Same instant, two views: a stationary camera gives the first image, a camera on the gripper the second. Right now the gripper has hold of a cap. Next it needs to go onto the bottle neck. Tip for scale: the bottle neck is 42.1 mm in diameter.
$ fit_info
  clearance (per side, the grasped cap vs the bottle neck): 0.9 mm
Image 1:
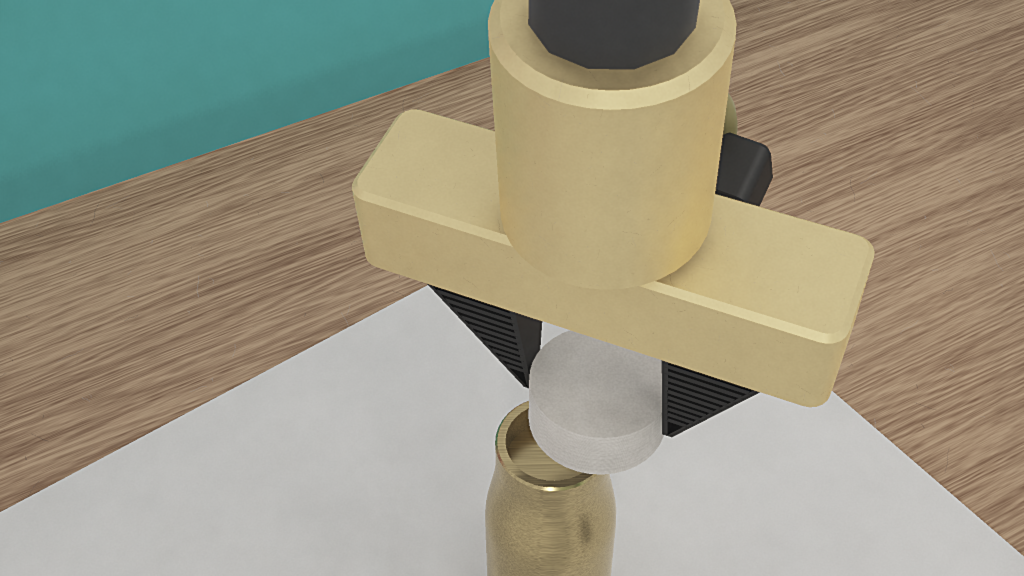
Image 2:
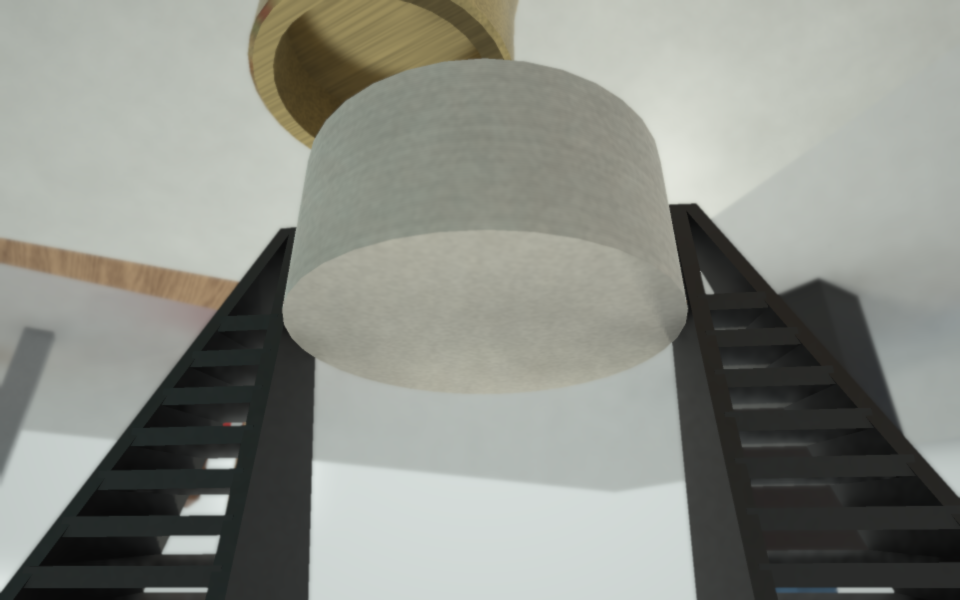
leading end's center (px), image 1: [597, 417]
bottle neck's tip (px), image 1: [552, 440]
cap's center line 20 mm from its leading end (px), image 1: [600, 381]
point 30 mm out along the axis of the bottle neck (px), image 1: [554, 389]
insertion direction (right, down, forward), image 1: [0.01, 0.68, 0.74]
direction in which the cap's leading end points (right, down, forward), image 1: [0.00, 0.68, 0.74]
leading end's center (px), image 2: [483, 198]
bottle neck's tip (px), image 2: [385, 95]
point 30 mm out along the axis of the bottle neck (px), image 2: [368, 255]
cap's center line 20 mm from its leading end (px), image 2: [484, 328]
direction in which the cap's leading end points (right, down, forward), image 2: [0.00, -0.90, 0.45]
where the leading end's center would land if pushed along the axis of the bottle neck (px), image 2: [484, 85]
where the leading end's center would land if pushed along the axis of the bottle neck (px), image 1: [594, 454]

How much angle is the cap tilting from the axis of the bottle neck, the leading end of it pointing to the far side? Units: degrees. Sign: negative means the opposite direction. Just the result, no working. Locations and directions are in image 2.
0

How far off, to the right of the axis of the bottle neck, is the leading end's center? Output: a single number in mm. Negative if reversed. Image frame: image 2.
15.5

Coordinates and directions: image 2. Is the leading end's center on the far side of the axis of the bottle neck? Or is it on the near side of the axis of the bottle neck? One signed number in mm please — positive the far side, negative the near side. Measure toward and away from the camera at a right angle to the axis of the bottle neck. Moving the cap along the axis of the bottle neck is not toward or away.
-4.0

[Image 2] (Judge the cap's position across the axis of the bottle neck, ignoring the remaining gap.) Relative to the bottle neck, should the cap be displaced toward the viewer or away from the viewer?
Away from the viewer

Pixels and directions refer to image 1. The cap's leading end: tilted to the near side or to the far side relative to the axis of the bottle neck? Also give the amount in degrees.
0°
